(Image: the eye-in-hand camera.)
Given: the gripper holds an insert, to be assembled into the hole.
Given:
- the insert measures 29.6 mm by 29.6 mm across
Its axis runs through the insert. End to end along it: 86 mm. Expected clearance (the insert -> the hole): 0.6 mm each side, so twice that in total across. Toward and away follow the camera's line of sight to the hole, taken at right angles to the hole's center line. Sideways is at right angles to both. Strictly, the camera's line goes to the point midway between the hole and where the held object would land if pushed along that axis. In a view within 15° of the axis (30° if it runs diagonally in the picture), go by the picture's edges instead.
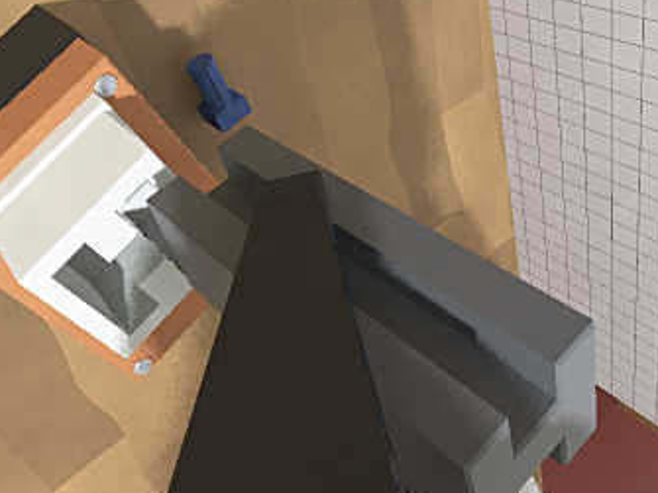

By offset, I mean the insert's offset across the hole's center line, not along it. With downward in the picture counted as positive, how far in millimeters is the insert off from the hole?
-22.2 mm
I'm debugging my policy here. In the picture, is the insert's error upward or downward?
Upward
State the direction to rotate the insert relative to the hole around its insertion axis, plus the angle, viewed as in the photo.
counterclockwise, 14°
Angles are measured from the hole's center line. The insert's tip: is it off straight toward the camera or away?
Toward, by 2°.
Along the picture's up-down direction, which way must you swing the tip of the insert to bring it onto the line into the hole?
Upward
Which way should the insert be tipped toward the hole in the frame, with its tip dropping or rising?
rising
